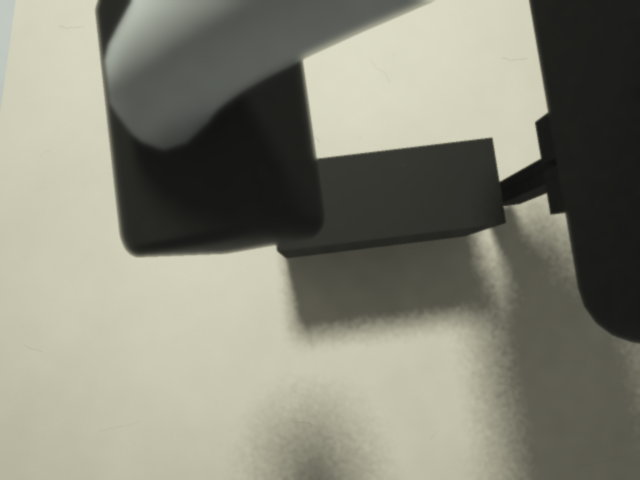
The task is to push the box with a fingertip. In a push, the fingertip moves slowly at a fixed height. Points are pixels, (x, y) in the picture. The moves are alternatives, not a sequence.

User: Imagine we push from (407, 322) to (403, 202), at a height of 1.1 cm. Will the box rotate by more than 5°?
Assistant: Yes.

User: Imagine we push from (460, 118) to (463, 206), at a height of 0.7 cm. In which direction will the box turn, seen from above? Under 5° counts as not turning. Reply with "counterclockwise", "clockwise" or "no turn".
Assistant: clockwise

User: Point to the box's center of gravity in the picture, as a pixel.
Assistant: (377, 204)

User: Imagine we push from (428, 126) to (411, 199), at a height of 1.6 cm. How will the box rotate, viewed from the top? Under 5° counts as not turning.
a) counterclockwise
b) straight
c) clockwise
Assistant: c

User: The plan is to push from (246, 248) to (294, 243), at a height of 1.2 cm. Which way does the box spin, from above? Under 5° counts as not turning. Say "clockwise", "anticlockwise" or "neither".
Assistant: neither

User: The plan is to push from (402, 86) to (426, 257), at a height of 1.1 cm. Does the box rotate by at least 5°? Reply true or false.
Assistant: true

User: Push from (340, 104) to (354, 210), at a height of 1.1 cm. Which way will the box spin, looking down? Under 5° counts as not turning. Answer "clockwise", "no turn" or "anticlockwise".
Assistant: anticlockwise

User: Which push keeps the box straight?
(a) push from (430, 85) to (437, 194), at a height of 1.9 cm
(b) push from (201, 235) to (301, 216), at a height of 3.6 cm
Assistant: (b)
